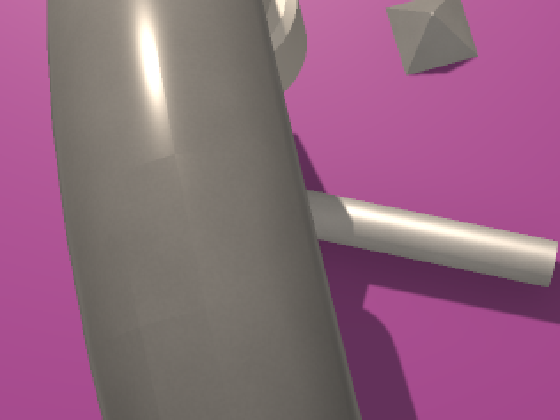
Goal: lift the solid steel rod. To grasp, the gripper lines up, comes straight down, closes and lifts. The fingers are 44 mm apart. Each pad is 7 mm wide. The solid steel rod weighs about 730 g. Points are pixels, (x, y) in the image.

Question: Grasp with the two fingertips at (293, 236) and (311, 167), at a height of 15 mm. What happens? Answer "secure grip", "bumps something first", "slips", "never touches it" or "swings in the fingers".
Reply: swings in the fingers
